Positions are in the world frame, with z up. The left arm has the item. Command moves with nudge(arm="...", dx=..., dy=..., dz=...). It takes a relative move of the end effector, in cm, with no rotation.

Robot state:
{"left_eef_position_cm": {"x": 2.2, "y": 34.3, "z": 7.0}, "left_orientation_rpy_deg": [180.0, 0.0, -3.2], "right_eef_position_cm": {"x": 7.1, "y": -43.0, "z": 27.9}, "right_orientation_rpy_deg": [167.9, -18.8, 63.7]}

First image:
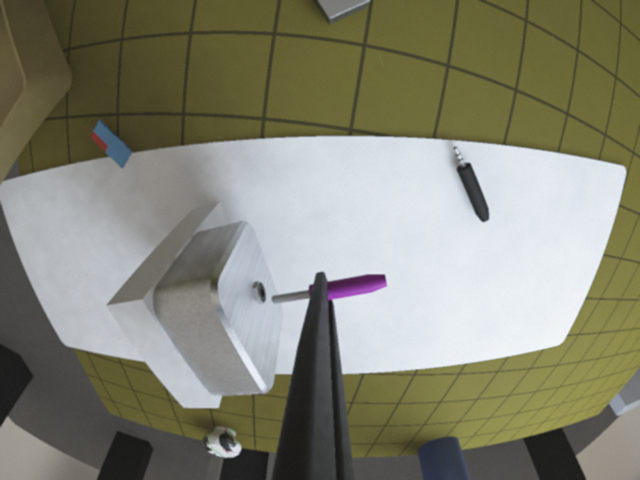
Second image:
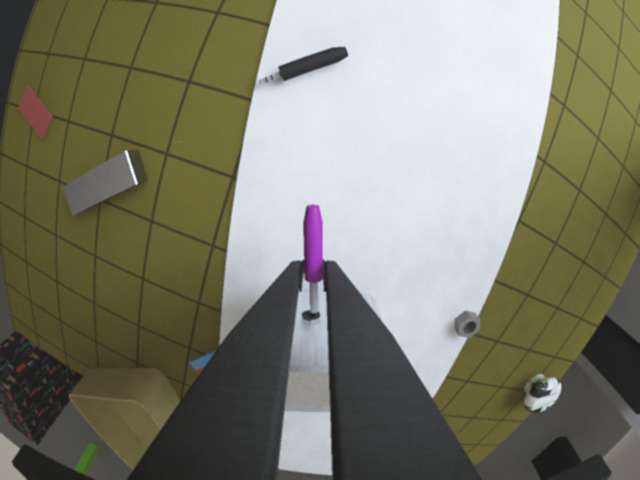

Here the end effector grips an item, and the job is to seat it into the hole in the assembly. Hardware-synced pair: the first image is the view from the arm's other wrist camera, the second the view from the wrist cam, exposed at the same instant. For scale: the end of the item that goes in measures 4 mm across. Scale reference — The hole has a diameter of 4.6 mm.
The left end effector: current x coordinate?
2.2 cm
